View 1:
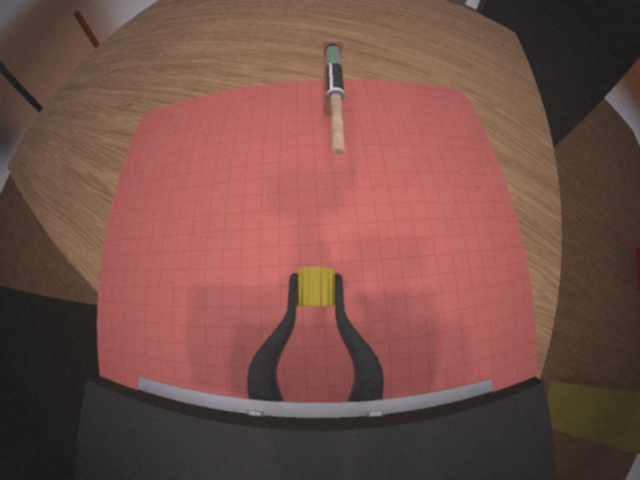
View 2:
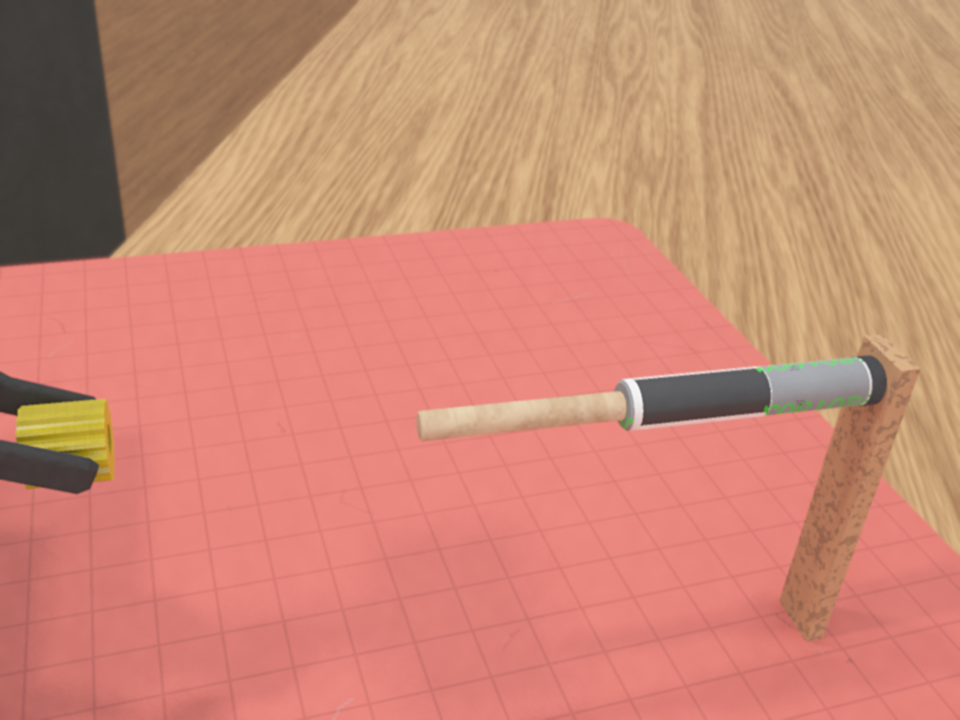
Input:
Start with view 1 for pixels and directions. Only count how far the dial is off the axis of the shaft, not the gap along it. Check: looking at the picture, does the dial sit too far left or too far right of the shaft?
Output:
Too far left

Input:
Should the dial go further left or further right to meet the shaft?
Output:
right

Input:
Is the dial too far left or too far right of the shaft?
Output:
left

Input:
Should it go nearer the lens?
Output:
Yes
